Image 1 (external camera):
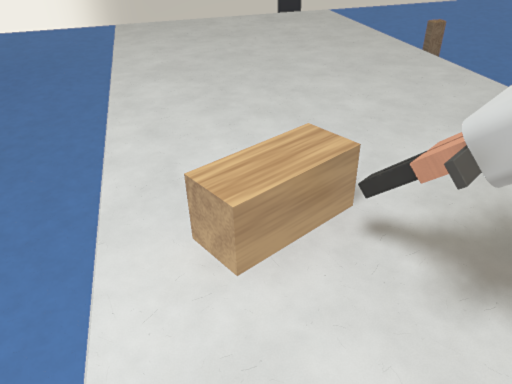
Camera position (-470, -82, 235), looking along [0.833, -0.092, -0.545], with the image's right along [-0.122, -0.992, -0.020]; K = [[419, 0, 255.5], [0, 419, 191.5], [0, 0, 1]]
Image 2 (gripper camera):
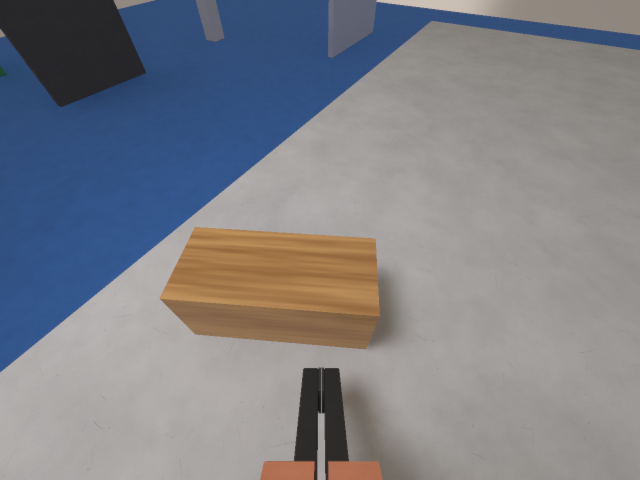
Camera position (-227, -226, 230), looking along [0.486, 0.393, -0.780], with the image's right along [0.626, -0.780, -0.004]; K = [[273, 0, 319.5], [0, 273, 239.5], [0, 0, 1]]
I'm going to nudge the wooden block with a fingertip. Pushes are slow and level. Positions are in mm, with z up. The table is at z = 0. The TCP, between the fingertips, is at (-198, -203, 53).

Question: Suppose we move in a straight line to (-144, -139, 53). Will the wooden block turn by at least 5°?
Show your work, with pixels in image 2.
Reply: The push goes from (321, 377) to (299, 262).
In image 2, it goes mostly up.
The center of mass is at (281, 288). Projected to the push's height, it's at (278, 275).
The push's line passes right of the center of mass.
Pushing up, right of the center of mass, turns it counterclockwise.
Answer: Yes

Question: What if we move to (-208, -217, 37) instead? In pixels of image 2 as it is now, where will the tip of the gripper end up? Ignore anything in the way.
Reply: (329, 415)
